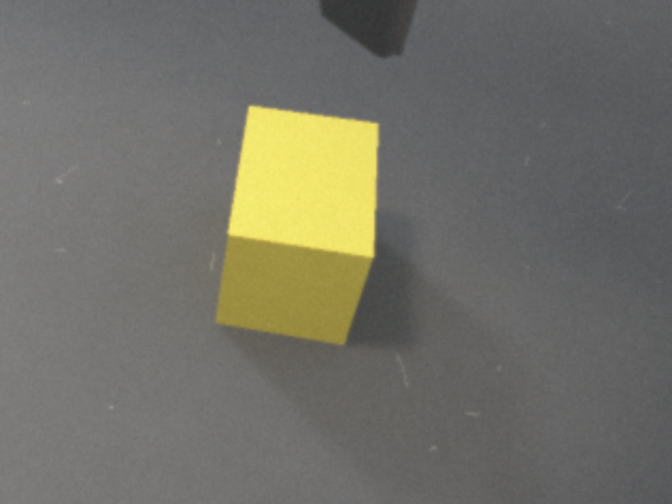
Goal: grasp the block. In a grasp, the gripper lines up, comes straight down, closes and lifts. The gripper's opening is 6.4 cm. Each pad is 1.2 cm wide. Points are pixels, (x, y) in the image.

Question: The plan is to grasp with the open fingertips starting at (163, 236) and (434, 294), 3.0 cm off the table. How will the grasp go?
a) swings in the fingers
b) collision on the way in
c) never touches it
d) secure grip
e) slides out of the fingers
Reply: d
